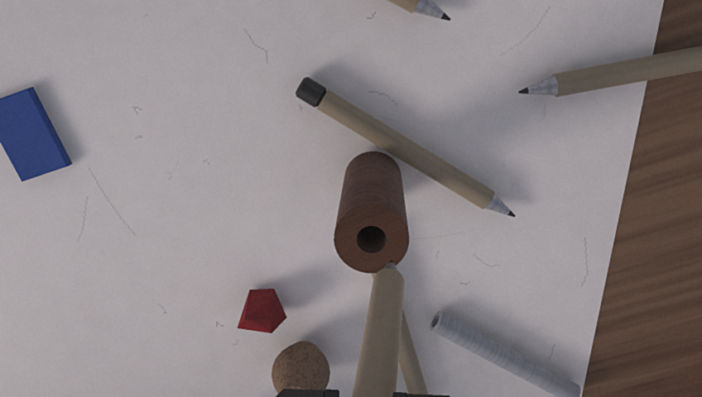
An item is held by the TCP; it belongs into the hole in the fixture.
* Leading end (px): (391, 261)
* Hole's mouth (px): (371, 239)
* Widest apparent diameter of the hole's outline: 30 px
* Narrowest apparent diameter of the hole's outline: 27 px
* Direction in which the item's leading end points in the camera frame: [0.12, -0.34, 0.93]
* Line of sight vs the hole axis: 24°
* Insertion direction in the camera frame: [0.04, -0.34, 0.94]
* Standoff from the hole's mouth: 5.7 mm
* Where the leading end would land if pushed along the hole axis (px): (391, 252)
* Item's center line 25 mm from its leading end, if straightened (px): (394, 309)

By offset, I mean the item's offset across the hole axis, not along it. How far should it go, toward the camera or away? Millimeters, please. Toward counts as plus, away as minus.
+3.9 mm

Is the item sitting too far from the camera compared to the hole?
Yes

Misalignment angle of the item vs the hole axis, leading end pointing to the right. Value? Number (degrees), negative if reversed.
5

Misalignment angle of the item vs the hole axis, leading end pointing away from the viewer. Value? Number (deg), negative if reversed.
0
